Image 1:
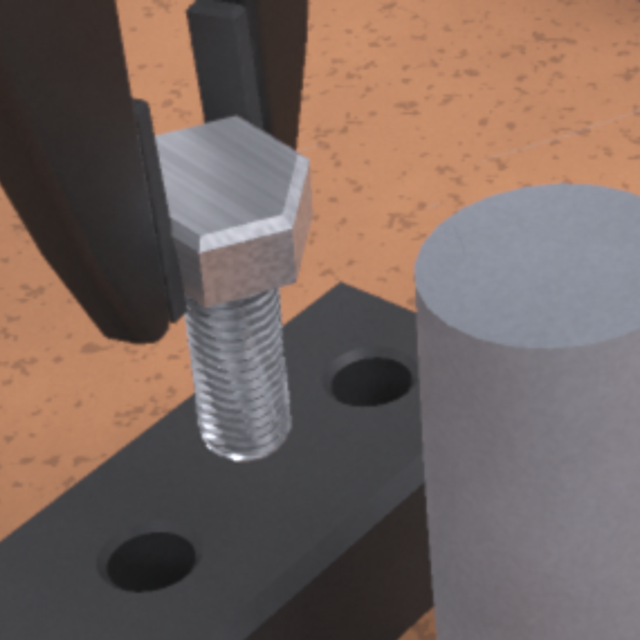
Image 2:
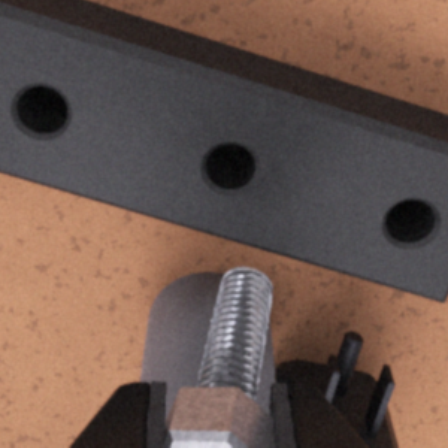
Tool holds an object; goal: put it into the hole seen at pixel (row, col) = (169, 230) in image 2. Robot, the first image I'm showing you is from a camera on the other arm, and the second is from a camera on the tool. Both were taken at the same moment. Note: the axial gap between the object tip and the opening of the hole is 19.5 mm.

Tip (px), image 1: [245, 427]
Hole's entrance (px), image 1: [149, 555]
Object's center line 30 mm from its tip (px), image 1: [224, 232]
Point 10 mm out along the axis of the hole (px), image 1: [131, 490]
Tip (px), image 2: [247, 285]
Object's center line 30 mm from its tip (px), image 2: [219, 425]
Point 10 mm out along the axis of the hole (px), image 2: [230, 192]
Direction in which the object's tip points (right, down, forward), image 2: [0.19, -0.50, 0.84]
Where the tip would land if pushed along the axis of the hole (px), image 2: [244, 230]
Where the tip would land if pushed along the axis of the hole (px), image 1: [273, 559]
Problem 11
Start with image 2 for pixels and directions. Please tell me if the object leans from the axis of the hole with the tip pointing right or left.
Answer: Right
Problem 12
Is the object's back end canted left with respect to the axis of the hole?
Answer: Yes
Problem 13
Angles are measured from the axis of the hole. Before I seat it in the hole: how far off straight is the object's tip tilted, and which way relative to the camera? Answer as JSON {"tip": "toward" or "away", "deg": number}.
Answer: {"tip": "toward", "deg": 10}
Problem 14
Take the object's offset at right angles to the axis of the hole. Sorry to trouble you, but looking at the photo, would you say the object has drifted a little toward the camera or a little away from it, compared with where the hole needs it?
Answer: away
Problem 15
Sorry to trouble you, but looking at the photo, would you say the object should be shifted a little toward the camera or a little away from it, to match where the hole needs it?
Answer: toward
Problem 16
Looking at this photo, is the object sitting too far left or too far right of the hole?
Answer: It's sitting too far right.
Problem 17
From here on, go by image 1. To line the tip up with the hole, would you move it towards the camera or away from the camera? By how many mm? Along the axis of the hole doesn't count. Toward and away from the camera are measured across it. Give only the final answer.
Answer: Away, 5.5 mm
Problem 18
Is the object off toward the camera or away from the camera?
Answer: toward the camera
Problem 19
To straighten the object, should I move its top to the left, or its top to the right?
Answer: Top to the left
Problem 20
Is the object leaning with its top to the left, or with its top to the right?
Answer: Top to the right
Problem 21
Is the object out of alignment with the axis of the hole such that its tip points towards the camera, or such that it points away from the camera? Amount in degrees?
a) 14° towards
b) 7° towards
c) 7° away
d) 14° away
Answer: d
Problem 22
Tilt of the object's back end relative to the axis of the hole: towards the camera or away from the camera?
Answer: Towards
